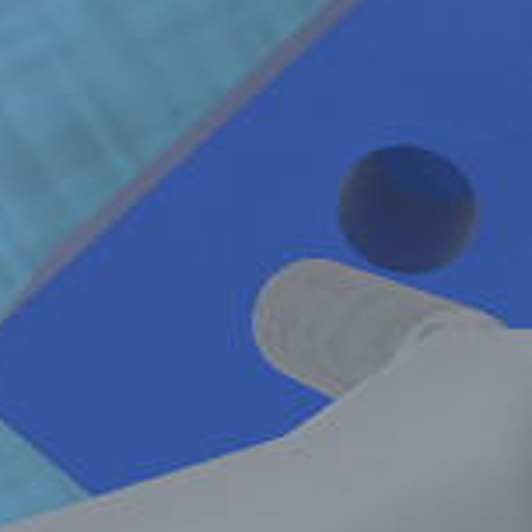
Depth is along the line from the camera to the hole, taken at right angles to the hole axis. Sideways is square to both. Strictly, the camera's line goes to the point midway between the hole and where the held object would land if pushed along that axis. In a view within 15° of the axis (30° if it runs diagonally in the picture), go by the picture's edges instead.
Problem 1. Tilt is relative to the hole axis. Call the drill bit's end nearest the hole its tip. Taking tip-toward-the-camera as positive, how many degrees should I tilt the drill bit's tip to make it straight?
26 degrees
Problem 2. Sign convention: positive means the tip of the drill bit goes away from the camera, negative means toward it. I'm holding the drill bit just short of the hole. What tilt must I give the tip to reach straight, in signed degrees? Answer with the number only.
-26
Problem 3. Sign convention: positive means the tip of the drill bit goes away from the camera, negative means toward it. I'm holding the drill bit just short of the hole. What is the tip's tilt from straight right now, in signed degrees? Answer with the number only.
26
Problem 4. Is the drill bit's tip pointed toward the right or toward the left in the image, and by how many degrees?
Toward the left, 19°
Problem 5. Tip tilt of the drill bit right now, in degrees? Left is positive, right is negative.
+19°
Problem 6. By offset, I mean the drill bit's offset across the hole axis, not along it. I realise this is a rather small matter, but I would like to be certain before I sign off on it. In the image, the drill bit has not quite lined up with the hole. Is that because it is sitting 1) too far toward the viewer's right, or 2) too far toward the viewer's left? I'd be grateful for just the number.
2
